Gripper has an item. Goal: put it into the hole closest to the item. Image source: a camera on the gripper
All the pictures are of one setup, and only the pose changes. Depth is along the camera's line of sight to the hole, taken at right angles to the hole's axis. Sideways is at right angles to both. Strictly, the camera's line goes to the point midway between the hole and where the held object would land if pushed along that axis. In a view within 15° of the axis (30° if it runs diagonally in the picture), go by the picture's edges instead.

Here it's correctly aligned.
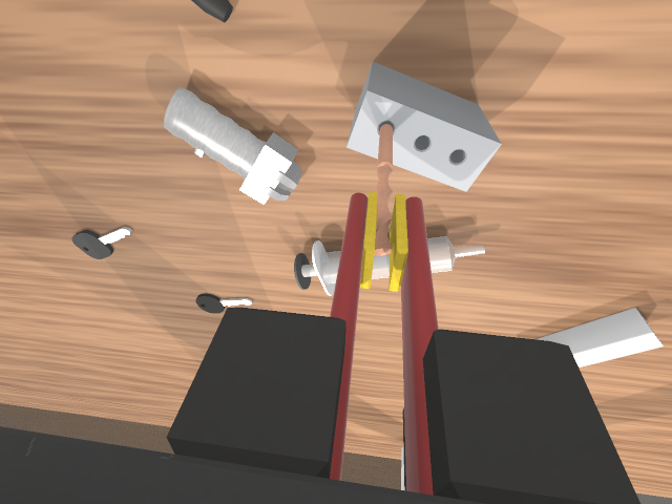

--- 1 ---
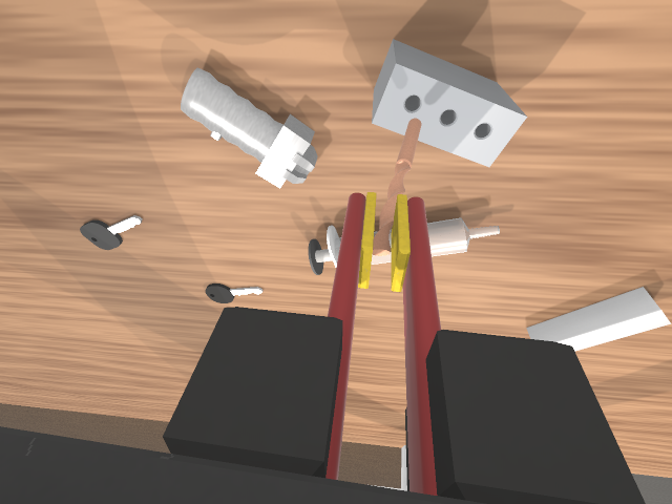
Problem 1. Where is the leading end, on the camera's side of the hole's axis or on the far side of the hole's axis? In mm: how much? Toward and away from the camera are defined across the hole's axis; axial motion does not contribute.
far side, 3.6 mm
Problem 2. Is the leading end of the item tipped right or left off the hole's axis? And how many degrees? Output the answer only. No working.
right, 11°
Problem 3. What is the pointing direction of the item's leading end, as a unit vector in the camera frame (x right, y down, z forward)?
[0.28, -0.69, 0.66]

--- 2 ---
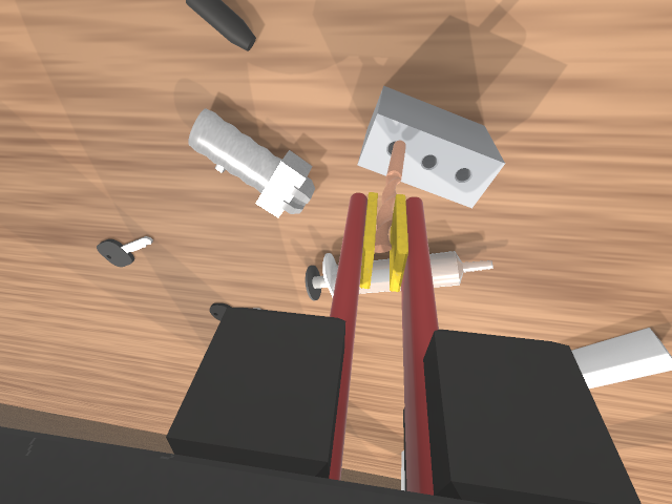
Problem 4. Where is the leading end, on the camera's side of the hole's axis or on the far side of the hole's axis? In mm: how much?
camera's side, 2.6 mm
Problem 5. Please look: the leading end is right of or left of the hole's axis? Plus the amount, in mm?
right, 1.6 mm
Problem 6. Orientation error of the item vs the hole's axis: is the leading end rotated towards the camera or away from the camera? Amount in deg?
away, 3°
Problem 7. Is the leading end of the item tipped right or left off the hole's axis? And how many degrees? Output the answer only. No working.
right, 3°
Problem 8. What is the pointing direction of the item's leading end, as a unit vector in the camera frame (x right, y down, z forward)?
[0.22, -0.59, 0.77]

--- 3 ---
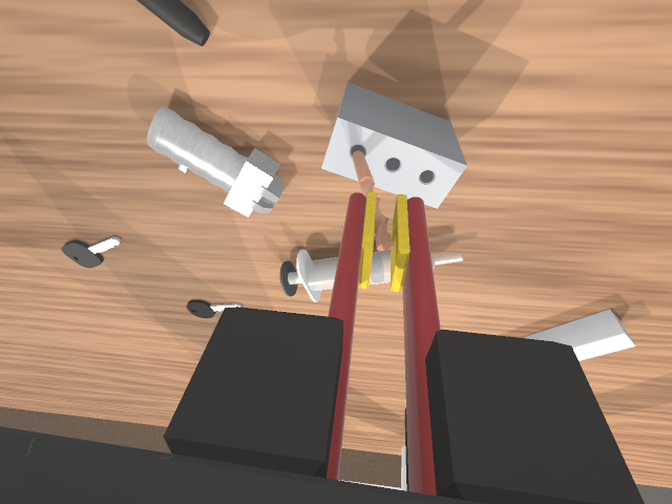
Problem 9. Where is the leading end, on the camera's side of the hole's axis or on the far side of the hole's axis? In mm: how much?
far side, 1.3 mm
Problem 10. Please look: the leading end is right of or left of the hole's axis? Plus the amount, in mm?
right, 0.2 mm
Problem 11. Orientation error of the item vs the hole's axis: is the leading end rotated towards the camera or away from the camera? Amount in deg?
away, 12°
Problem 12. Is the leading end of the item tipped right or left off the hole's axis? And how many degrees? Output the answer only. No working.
left, 7°
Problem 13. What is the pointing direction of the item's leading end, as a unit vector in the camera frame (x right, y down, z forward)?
[-0.03, -0.54, 0.84]

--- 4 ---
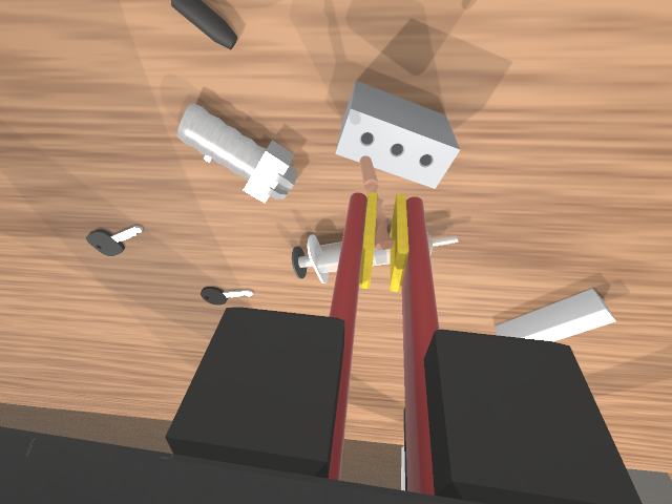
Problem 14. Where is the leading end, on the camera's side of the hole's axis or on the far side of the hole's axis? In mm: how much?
camera's side, 1.8 mm
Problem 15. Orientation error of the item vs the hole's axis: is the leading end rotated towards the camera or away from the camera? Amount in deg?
away, 12°
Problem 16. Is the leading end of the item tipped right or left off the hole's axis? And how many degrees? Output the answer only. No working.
left, 5°
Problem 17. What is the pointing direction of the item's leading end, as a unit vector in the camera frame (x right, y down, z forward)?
[0.02, -0.51, 0.86]

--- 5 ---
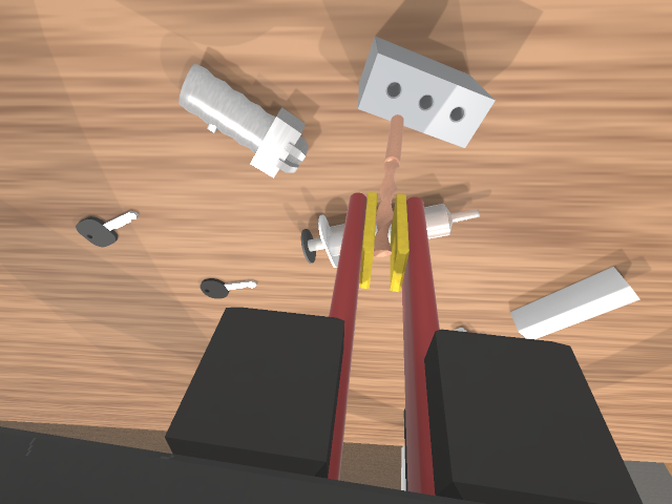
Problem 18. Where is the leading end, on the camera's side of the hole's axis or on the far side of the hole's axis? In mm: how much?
far side, 2.8 mm
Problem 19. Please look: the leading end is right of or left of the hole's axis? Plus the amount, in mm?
left, 1.4 mm
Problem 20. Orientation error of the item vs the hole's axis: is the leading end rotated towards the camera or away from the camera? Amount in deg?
towards, 2°
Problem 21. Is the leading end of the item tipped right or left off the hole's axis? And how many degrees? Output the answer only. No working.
right, 8°
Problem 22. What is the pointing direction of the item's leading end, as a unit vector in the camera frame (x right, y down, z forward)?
[0.18, -0.72, 0.67]
